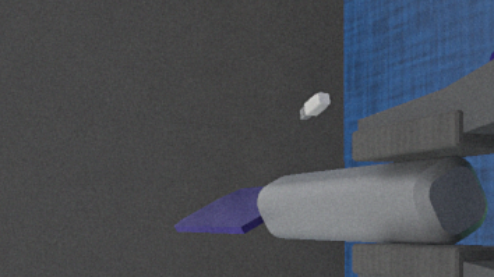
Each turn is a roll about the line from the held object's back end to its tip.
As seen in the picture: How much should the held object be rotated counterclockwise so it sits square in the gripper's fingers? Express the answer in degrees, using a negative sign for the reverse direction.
-28
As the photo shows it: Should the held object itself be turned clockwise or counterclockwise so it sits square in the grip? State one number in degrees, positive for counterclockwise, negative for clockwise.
-28
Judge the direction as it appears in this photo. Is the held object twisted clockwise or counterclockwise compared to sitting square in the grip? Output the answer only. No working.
counterclockwise
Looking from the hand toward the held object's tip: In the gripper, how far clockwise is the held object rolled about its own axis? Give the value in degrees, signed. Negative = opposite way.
-28
